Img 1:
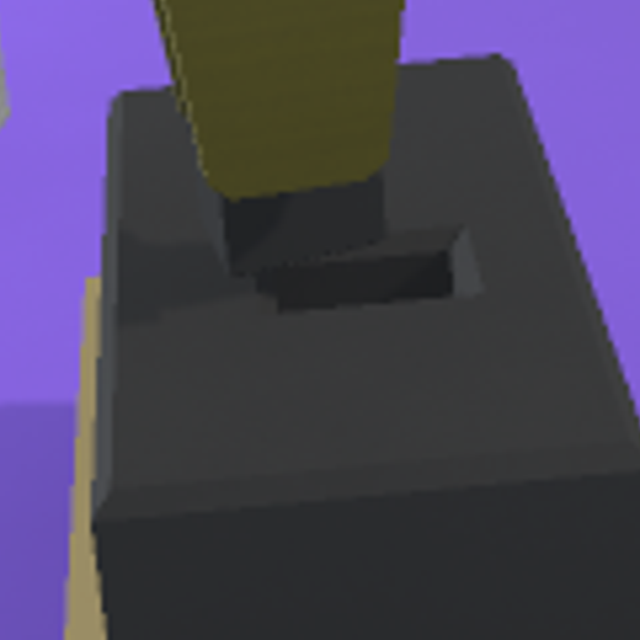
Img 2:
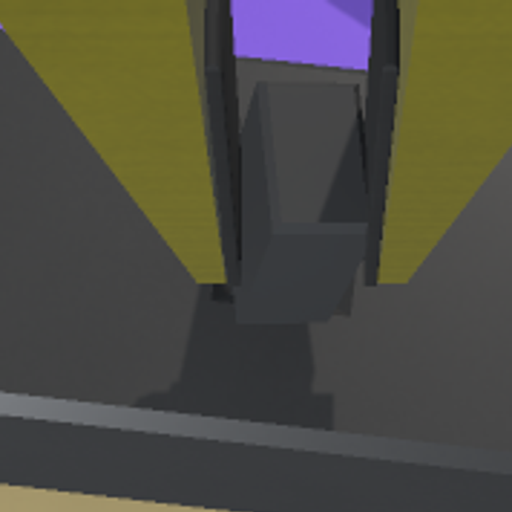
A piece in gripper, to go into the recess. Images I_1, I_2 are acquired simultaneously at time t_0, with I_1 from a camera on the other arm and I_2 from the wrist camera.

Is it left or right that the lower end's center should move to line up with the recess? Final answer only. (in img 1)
right
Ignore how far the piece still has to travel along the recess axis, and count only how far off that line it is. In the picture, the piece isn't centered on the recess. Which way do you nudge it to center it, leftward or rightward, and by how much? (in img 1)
Rightward, 6 mm
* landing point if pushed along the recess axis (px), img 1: (296, 270)
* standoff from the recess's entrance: 0.3 cm
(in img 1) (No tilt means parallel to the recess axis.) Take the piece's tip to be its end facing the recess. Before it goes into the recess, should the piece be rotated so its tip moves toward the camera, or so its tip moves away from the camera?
It should be rotated so its tip moves toward the camera.
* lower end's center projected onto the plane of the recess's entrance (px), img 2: (274, 274)
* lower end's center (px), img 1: (293, 235)
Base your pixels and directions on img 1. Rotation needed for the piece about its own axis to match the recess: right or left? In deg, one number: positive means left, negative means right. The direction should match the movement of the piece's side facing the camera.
13
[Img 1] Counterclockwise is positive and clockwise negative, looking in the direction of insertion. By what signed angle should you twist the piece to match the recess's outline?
-13°
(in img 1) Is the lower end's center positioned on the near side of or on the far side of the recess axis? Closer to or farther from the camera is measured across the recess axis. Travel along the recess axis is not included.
far side
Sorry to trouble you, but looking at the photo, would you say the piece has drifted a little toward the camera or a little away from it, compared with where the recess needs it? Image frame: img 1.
away
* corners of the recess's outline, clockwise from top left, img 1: (272, 251), (449, 234), (462, 287), (277, 305)
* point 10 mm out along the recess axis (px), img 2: (291, 169)
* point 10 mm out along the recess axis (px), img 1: (357, 164)
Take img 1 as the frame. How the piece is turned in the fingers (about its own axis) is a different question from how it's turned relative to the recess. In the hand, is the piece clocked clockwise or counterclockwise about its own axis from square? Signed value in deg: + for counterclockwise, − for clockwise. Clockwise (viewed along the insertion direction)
6
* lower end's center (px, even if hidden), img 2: (274, 258)
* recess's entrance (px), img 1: (365, 268)
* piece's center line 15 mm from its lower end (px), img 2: (304, 185)
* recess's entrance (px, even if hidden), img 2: (292, 222)
